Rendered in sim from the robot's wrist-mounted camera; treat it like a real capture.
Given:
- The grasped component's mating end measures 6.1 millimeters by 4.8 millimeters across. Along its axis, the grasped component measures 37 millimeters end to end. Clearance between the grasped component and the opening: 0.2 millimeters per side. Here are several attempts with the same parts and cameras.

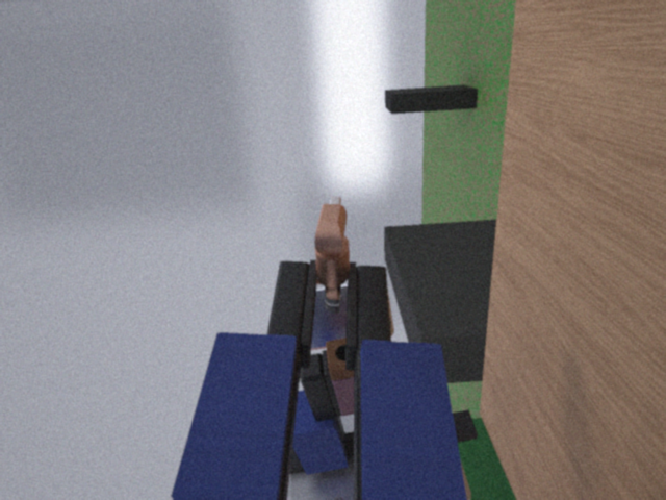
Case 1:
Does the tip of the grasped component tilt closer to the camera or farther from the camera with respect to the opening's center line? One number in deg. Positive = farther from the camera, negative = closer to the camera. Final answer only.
-3
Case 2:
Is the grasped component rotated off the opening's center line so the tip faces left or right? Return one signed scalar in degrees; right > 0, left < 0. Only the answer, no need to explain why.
-7
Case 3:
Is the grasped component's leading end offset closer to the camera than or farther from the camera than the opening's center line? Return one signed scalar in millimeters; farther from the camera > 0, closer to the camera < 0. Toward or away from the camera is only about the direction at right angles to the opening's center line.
1.3
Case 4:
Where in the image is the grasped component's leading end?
(334, 306)
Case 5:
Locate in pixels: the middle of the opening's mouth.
(345, 352)

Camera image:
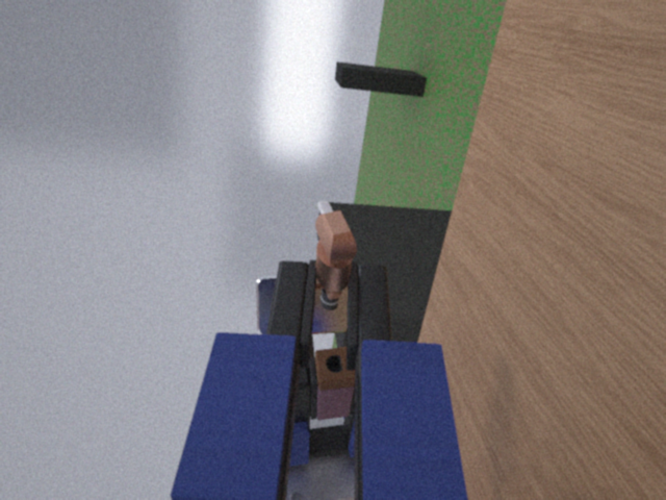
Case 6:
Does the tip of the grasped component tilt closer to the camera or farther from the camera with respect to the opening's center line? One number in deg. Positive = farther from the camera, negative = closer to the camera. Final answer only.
0
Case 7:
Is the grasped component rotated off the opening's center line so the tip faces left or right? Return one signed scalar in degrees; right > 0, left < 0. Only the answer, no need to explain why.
0
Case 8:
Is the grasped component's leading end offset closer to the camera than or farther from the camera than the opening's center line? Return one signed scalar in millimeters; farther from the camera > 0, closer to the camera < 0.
6.6
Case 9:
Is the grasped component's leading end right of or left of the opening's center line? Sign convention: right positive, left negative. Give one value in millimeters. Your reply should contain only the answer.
-3.8
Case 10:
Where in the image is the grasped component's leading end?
(330, 303)
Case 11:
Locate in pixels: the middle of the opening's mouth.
(335, 363)

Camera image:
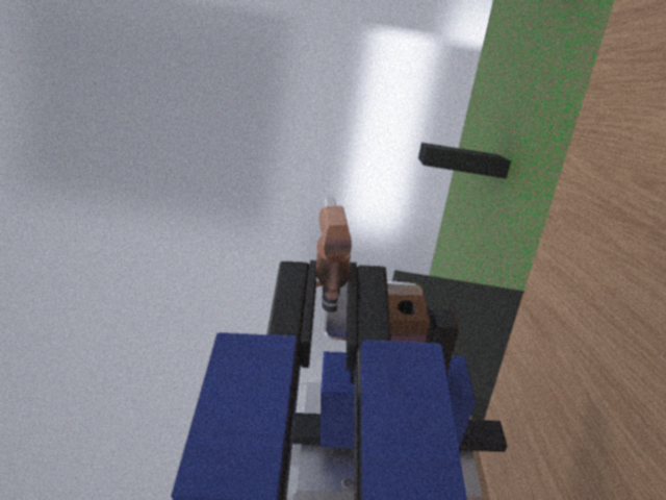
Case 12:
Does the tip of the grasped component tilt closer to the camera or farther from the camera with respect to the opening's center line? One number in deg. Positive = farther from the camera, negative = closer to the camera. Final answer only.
4
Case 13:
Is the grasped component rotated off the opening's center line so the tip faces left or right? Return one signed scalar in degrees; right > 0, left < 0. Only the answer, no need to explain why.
-2
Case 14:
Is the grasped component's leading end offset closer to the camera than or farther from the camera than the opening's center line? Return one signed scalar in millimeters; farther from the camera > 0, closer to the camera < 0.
-7.1
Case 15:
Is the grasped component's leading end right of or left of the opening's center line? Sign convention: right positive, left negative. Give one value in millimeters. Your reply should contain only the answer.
-25.3
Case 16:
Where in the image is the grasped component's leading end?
(330, 305)
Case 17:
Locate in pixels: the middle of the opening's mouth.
(407, 307)

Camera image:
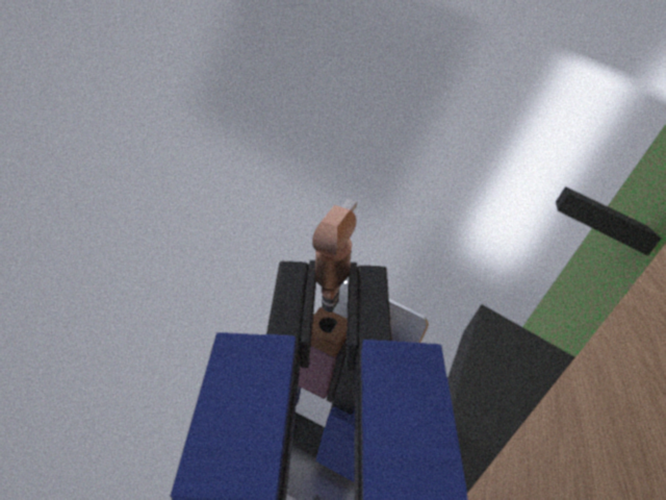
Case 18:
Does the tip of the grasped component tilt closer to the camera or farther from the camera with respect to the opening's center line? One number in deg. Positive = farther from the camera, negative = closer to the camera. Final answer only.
2
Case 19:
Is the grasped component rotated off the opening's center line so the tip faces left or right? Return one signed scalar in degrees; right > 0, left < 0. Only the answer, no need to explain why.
6
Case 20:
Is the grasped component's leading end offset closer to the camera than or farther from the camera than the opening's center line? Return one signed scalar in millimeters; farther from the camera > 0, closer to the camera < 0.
-2.1
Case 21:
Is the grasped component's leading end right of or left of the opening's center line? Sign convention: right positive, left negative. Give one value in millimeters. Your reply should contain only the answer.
-0.7
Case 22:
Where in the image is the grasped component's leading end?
(330, 305)
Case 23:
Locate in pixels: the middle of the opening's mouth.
(328, 325)

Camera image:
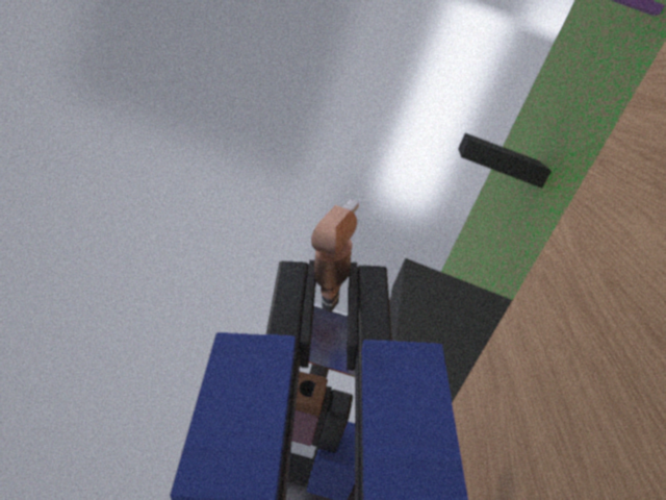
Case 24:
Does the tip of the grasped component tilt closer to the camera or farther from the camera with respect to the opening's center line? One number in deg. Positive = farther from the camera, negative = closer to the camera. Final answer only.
0
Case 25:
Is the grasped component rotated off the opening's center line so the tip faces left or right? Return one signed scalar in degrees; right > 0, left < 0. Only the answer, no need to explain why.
6
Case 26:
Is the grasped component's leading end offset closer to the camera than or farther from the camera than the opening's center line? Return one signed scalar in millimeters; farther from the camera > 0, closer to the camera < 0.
5.4
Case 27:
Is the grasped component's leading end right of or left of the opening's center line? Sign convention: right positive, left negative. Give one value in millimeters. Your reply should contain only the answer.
1.5
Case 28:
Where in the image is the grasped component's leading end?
(330, 305)
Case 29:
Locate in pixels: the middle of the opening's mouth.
(308, 388)
